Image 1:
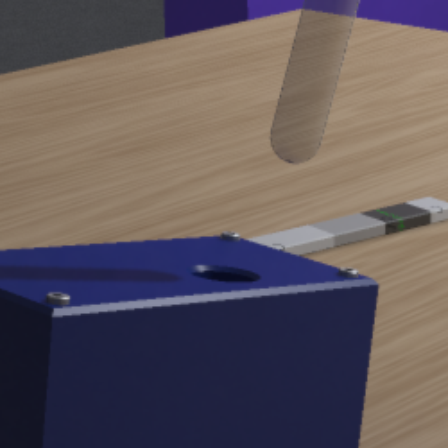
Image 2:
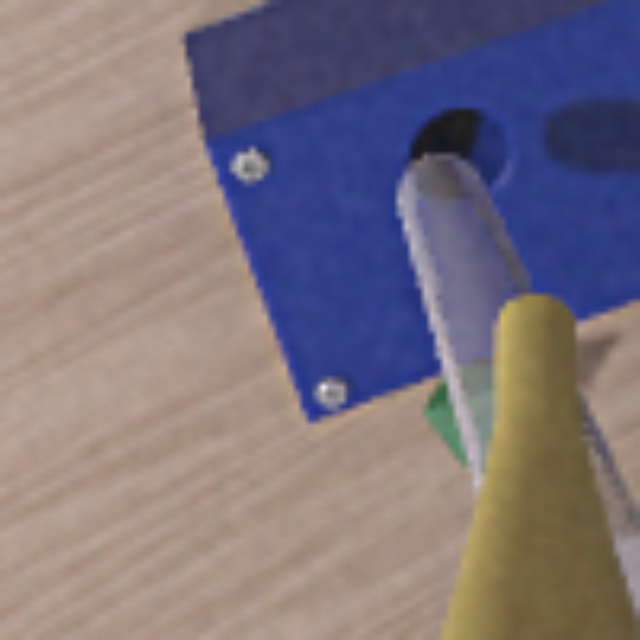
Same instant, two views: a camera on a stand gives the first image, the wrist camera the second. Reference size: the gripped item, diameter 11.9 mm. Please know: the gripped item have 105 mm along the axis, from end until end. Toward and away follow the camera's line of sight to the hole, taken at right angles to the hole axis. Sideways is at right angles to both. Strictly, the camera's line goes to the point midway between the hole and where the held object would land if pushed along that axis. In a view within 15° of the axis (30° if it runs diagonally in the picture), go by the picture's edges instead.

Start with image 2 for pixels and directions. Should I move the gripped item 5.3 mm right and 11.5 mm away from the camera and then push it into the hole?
No. Tilt the gripped item's back end 2.0° right and 8.7° away from the camera, pivoting on its tip. Then make that move, and slide it straight in.
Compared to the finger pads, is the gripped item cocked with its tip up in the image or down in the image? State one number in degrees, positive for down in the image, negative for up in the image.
7.0
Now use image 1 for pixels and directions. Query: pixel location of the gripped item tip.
(289, 161)
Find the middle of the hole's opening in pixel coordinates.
(223, 273)
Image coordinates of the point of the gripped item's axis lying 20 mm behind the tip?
(311, 77)
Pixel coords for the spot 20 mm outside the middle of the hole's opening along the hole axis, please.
(232, 189)
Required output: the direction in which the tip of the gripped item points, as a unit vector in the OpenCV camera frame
[-0.27, 0.91, 0.31]
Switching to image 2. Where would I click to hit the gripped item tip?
(437, 186)
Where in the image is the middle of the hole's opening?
(462, 157)
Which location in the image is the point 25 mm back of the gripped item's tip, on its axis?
(458, 243)
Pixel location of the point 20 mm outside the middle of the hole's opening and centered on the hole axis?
(492, 208)
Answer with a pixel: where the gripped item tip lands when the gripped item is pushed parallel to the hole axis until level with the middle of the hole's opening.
(400, 115)
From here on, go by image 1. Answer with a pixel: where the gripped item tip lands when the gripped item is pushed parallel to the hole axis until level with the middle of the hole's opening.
(276, 281)
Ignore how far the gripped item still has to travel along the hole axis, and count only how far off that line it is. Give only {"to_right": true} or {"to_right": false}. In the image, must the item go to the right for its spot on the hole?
{"to_right": false}
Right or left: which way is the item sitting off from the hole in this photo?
right
